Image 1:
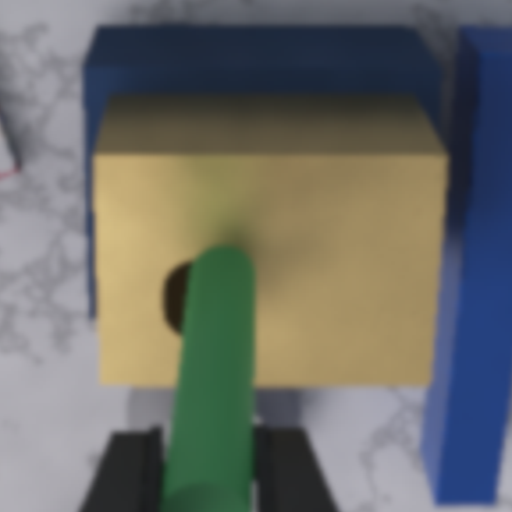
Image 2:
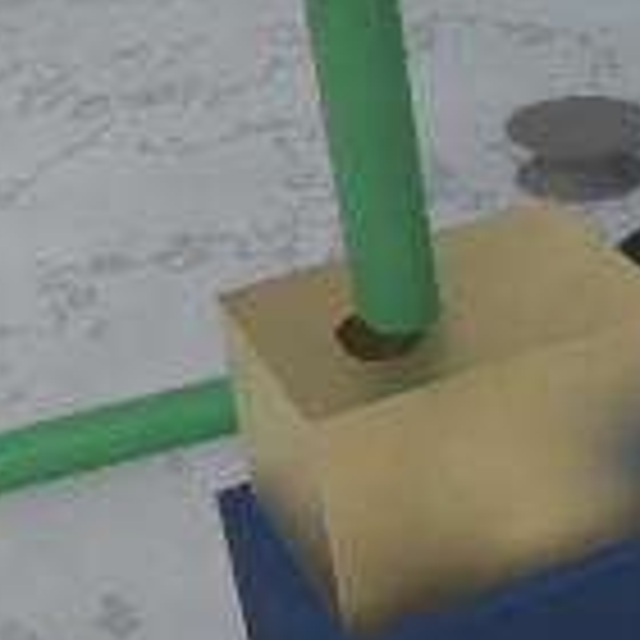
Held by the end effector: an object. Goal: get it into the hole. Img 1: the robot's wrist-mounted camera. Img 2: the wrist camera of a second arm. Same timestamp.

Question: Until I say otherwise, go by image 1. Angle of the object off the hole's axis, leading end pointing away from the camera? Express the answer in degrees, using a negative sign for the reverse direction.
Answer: +0.1
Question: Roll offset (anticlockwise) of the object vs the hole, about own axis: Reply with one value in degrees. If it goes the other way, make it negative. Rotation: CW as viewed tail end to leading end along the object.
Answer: +1.4
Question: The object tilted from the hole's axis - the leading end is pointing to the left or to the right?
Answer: right
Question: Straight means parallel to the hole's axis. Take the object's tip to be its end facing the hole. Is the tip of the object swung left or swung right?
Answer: It's swung right.
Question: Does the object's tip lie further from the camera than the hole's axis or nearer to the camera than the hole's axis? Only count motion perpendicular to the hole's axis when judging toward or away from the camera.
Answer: nearer
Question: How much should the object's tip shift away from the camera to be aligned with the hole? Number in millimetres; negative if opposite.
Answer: +4
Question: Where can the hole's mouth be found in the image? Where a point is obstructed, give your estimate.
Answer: [196, 300]
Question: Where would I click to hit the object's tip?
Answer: [223, 285]
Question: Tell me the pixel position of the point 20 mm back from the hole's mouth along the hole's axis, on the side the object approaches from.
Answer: [195, 345]
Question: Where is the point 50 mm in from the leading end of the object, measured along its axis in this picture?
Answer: [214, 409]
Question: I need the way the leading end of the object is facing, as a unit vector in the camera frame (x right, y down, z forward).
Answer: [0.06, -0.35, 0.93]
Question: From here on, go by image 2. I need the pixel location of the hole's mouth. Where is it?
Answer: [378, 334]
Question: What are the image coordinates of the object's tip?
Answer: [397, 308]
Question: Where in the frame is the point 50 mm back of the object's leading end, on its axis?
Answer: [355, 26]
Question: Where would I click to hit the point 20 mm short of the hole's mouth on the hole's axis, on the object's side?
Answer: [365, 225]
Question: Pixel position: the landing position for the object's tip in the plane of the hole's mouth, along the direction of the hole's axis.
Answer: [398, 316]
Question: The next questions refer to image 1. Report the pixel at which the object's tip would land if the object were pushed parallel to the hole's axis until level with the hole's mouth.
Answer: [223, 282]
